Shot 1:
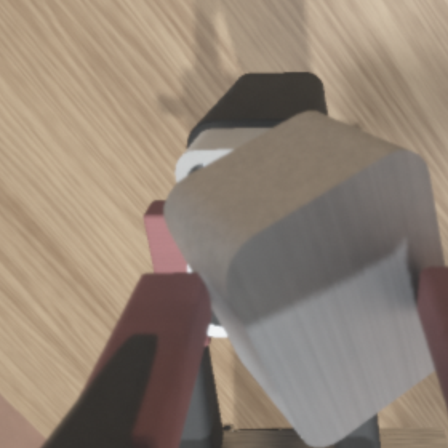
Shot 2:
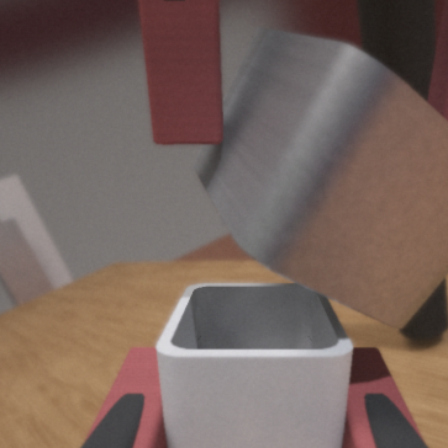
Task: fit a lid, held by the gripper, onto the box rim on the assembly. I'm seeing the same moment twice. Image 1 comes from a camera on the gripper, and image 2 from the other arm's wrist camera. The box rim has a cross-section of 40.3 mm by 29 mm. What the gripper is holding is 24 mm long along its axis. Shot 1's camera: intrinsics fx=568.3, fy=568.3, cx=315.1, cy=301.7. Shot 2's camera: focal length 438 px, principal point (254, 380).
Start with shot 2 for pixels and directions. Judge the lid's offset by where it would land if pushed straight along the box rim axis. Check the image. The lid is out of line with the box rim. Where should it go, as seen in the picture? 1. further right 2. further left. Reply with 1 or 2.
2
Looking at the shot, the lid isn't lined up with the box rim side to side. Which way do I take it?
Left
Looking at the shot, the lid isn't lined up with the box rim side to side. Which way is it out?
Right
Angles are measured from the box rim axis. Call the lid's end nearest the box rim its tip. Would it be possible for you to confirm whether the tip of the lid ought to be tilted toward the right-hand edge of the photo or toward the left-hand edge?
It ought to be tilted toward the right-hand edge.
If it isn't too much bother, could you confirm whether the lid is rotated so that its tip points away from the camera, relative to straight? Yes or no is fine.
Yes
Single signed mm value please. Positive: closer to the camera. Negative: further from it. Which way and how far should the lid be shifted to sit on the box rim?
4.3
